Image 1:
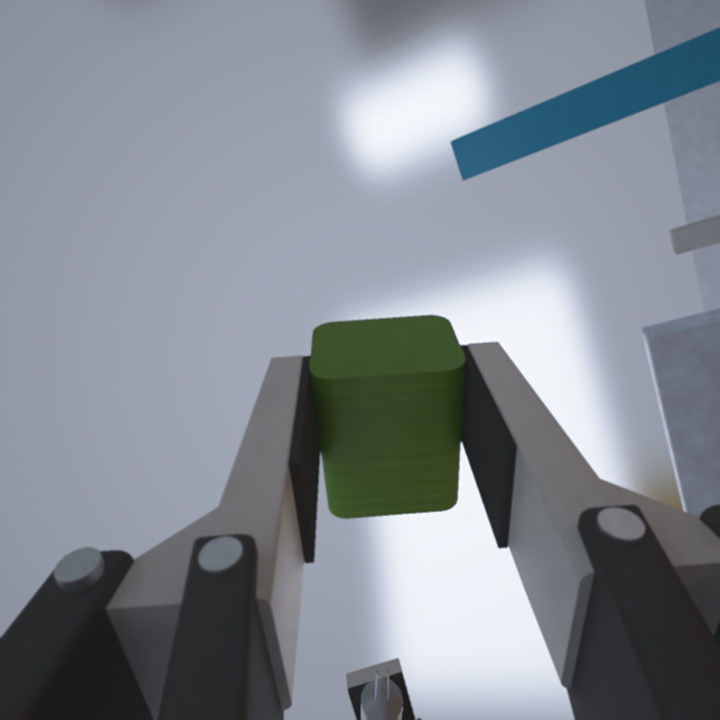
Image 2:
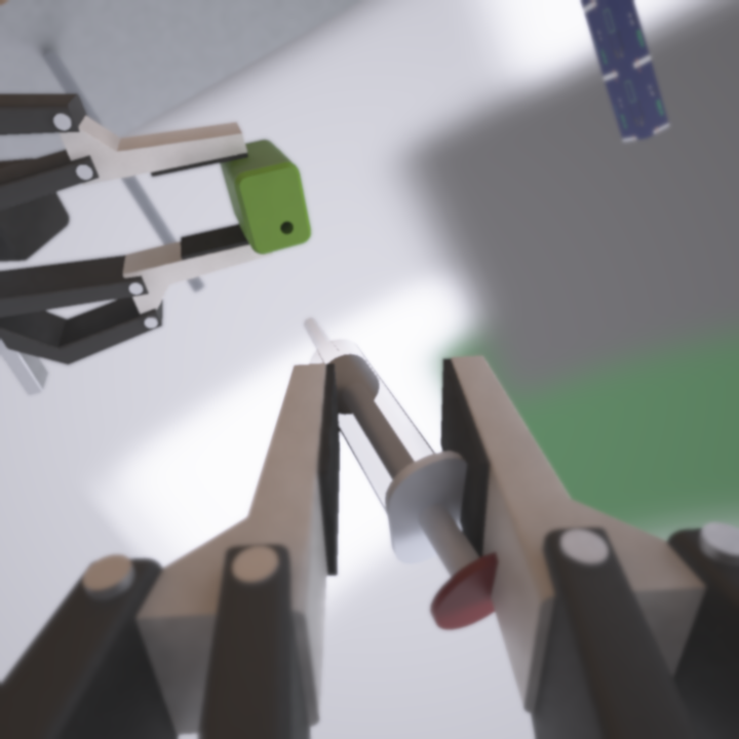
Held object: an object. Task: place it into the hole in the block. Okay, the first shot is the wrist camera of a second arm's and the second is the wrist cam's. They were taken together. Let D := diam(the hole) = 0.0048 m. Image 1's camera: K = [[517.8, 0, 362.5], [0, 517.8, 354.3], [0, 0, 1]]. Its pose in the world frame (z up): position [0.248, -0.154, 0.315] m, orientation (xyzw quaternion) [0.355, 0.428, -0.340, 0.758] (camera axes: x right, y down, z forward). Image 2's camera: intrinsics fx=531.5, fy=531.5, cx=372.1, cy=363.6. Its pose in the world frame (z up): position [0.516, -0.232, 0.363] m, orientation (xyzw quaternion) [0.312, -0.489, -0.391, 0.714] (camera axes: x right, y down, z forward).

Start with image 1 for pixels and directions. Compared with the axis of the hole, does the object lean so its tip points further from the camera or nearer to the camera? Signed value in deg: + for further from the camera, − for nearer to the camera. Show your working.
Tip at (382, 671)
20 mm back along its center line: (381, 703)
If it were straight, that would be at (385, 706)
The difference has a component of 2.8 px further from the camera
At about 3.54 px/mm, that's 2.8 / 3.54 = 0.8 mm
Its tail end leans asin(0.8 / 20) = 2° that way, so its tip points nearer to the camera
Answer: -2
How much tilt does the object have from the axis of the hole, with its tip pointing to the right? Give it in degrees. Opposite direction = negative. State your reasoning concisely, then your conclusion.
Tip at (382, 671)
20 mm back along its center line: (381, 703)
If it were straight, that would be at (385, 706)
The difference has a component of 3.2 px to the left
At about 3.22 px/mm, that's 3.2 / 3.22 = 1.0 mm
Its tail end leans asin(1.0 / 20) = 3° that way, so its tip points to the right
Answer: 3
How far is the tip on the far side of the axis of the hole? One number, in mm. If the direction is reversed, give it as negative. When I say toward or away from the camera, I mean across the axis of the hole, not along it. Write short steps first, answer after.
Image 1: tip at (382, 671), hole at (362, 477)
Image 2: tip at (310, 323), hole at (286, 227)
Let g be the gap along the axis, d the offset away from image 1's camera, and s the offset to the right in image 1
s ≈ 1.4 mm
In image 1 it looks 55.0 mm out along the axis: 0.71 g - 0.7 d + 0.01 s = 55.0
In image 2 it looks -9.1 mm across the axis (right is positive): 0.92 d + 0.38 s = -9.1
Solving: g = 67.1 mm, d = -10.5 mm
Answer: -10.5
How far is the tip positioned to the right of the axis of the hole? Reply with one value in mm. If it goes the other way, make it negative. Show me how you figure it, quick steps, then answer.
Tip at (382, 671), hole at (362, 477)
Gap along the axis ≈ 66.8 mm
Pushed straight in, it lands at (370, 510)
Its miss has a component of 6.1 px to the right
Scale that way ≈ 4.32 px/mm
Offset = 6.1 / 4.32 = 1.4 mm
Answer: 1.4
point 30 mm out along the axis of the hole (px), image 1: (368, 558)
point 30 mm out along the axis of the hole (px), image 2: (310, 260)
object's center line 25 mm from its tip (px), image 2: (347, 382)
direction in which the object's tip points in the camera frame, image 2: [-0.40, -0.56, 0.73]
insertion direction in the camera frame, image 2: [-0.36, -0.53, 0.77]
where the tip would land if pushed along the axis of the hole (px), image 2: (256, 231)
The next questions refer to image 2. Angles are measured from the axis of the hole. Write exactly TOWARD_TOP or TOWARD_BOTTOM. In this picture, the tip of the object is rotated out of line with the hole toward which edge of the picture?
TOWARD_TOP
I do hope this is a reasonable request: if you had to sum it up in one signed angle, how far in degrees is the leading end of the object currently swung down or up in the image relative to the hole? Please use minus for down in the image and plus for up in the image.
+3°
